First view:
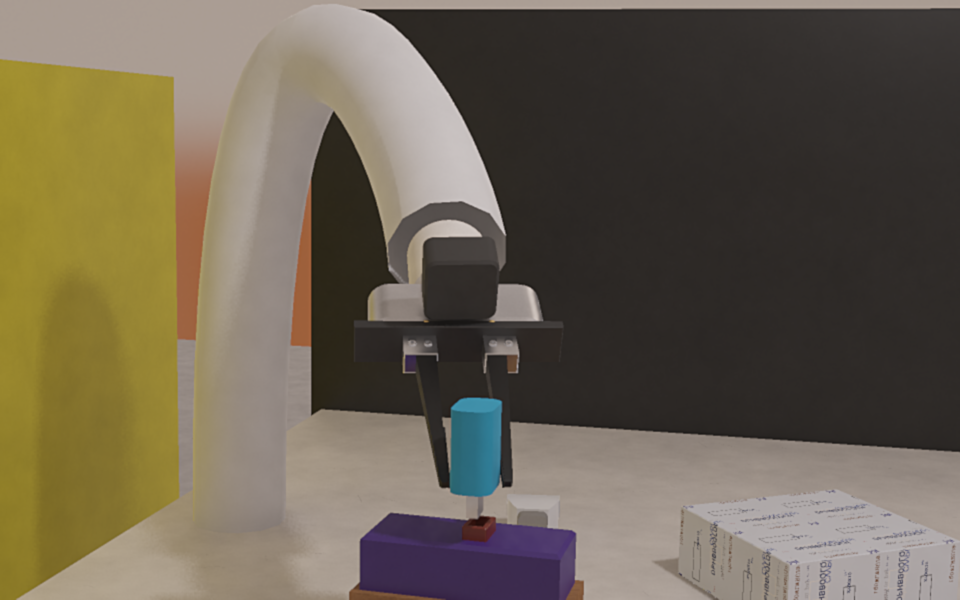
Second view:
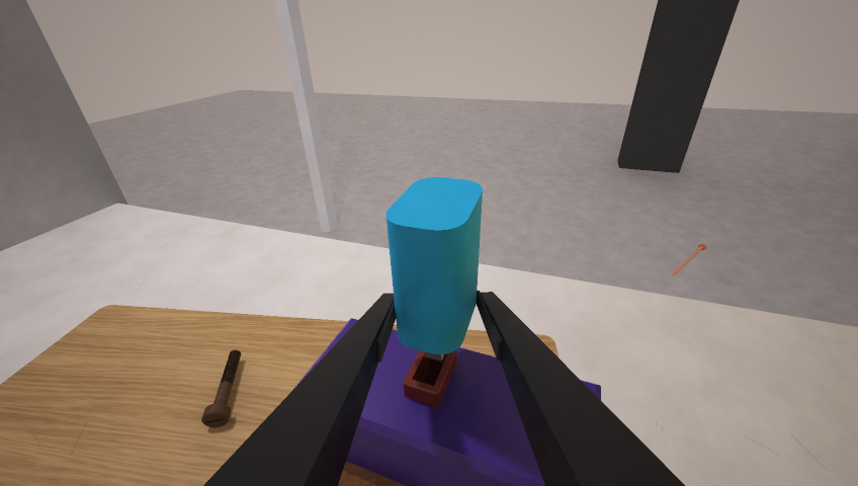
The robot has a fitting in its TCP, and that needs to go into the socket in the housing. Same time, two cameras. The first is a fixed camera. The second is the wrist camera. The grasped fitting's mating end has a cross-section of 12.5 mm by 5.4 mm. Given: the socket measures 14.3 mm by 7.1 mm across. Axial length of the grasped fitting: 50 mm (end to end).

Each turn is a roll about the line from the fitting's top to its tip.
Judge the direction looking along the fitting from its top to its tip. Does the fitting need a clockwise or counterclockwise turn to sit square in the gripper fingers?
counterclockwise
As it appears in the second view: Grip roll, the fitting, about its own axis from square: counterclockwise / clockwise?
clockwise
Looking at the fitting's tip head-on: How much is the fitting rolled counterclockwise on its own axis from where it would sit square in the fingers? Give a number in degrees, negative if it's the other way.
18
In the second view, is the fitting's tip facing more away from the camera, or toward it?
away
